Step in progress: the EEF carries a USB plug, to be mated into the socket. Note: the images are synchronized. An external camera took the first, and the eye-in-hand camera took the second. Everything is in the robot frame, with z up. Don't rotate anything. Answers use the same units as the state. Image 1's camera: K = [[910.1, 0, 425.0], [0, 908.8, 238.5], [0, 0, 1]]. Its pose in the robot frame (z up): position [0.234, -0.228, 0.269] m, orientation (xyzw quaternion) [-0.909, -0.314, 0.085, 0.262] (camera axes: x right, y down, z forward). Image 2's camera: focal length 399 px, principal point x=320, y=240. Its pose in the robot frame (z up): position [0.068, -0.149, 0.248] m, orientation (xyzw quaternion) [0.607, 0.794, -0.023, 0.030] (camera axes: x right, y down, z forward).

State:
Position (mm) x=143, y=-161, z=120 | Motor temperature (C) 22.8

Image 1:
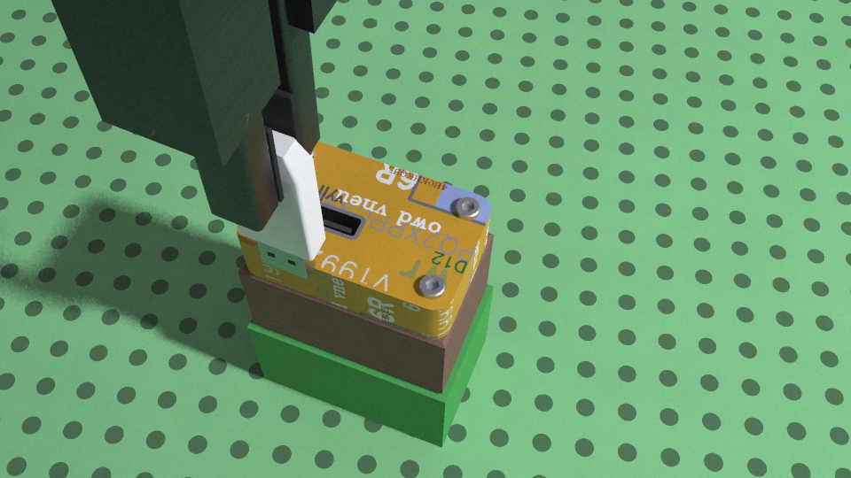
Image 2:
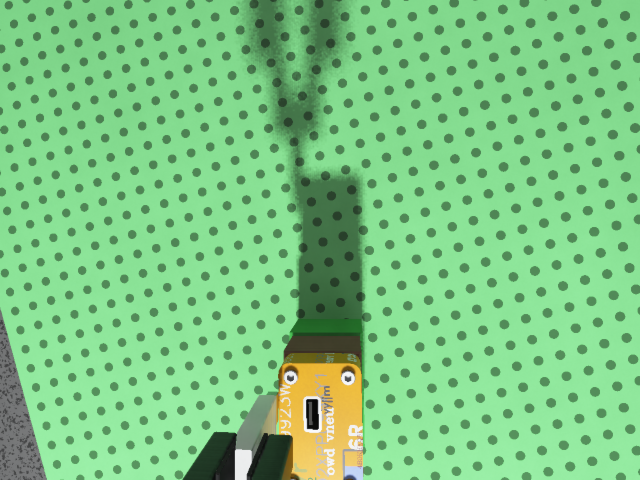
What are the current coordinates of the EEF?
x=143, y=-161, z=120
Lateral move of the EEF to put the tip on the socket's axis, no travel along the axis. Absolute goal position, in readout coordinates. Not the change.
x=142, y=-144, z=120
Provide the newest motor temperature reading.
22.8 C
